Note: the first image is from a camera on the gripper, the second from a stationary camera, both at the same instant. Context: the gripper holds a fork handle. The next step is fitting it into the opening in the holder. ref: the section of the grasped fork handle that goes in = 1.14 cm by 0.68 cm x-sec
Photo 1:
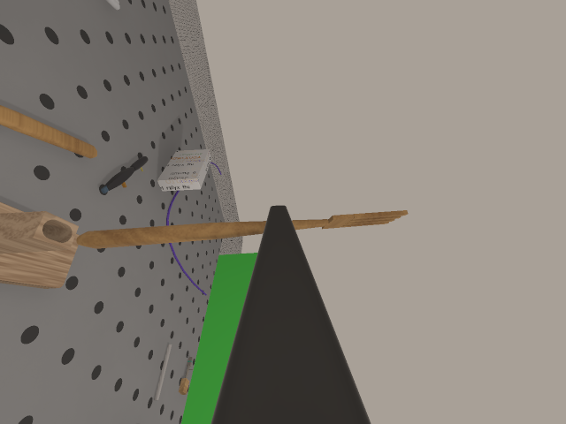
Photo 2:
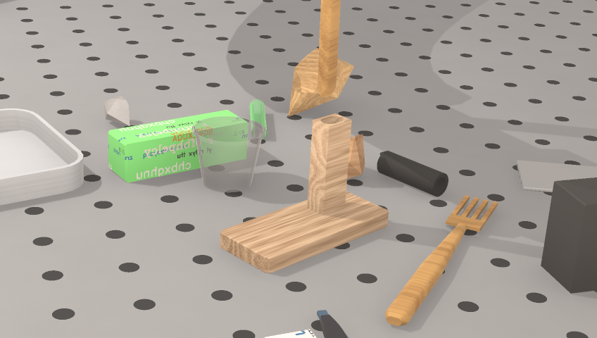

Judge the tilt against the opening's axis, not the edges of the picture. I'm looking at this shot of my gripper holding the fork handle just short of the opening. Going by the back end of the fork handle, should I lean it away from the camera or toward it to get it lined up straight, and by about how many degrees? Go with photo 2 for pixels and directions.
Away from the camera, 6°
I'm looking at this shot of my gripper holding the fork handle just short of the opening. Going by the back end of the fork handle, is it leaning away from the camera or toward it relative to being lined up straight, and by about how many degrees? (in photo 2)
Toward the camera, 6°
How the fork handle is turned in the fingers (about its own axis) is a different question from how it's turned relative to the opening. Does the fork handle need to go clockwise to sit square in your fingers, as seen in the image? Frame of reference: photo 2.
Yes
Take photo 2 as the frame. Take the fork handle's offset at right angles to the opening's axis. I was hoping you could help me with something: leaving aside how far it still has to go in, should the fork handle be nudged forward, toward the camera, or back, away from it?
forward
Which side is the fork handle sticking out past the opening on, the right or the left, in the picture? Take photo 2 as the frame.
left
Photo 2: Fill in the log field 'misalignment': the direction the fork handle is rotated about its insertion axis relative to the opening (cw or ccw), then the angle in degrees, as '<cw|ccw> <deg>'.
ccw 9
